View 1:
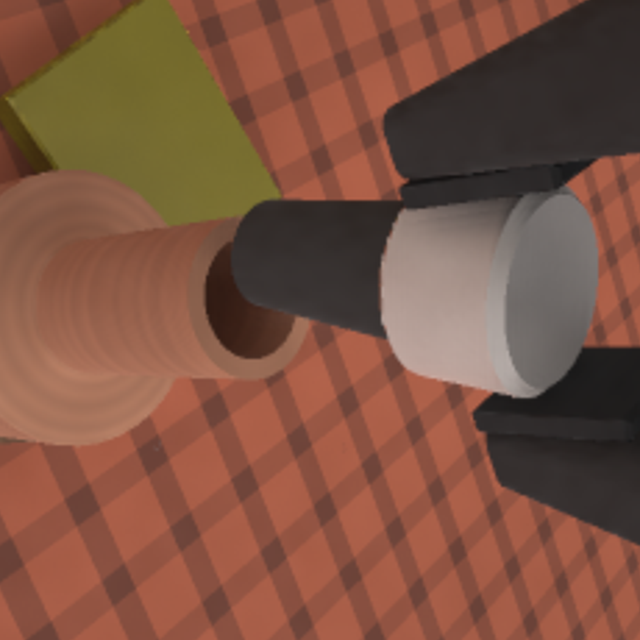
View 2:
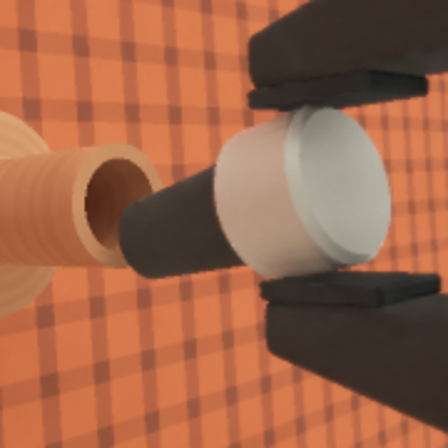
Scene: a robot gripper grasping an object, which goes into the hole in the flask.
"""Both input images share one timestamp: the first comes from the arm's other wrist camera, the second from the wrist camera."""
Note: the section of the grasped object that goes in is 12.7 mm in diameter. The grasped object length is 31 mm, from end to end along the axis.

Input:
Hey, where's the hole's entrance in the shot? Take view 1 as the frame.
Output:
(252, 297)
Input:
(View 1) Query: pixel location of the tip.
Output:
(268, 253)
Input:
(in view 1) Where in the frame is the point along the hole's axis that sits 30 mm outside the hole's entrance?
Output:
(488, 283)
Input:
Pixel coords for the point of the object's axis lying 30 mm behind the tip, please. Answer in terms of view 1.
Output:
(541, 290)
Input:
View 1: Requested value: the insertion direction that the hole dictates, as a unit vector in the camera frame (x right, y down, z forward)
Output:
[-0.64, 0.04, 0.76]
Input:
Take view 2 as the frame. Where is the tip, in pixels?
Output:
(149, 239)
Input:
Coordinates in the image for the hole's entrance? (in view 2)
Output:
(121, 205)
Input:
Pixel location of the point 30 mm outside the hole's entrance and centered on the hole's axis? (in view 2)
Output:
(305, 194)
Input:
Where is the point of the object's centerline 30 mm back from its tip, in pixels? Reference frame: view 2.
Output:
(338, 182)
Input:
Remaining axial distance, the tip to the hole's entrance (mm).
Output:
5.0 mm
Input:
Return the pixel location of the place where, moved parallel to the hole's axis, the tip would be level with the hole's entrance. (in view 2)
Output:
(123, 239)
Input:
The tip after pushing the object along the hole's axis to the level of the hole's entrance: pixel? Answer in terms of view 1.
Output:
(236, 256)
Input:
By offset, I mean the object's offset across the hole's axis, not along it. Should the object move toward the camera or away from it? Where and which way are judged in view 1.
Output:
away
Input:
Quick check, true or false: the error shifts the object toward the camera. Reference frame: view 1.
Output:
True
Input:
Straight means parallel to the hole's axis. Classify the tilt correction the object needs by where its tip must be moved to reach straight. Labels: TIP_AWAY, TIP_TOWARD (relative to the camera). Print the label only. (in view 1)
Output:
TIP_AWAY
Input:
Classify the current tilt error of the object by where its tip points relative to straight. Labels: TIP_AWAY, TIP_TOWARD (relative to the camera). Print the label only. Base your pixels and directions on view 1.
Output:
TIP_TOWARD
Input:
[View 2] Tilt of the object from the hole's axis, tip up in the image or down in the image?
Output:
Down
